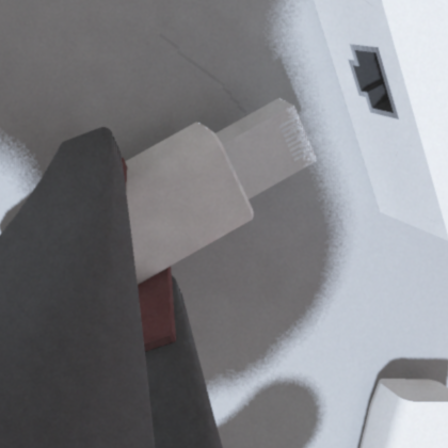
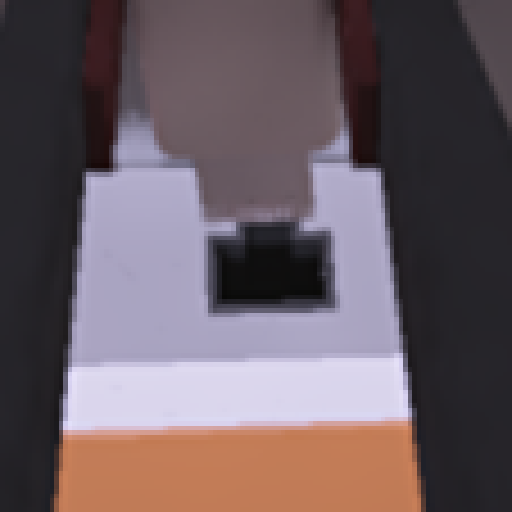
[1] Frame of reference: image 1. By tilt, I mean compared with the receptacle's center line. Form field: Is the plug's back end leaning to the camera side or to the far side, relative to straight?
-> The back end leans 7° to the far side.
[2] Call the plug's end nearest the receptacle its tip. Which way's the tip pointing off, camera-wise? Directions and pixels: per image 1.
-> Toward the camera.
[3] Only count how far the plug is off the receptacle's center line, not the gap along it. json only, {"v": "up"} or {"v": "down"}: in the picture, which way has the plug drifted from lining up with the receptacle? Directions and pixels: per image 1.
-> {"v": "down"}
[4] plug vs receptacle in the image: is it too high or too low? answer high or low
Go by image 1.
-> low
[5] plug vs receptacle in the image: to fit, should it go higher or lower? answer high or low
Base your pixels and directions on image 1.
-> high
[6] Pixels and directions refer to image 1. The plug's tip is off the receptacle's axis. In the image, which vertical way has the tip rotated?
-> Up
